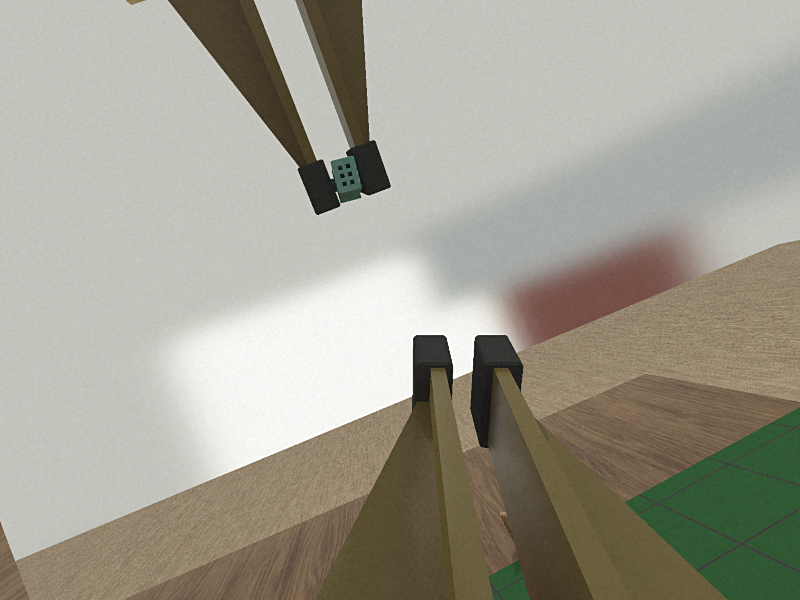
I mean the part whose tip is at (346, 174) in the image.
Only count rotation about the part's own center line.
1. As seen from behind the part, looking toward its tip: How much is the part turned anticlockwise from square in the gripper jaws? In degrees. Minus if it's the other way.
6.0
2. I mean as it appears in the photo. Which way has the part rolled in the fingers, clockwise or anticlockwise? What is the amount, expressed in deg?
Clockwise, 6.0°
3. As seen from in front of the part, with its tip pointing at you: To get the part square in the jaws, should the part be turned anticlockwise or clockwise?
Anticlockwise
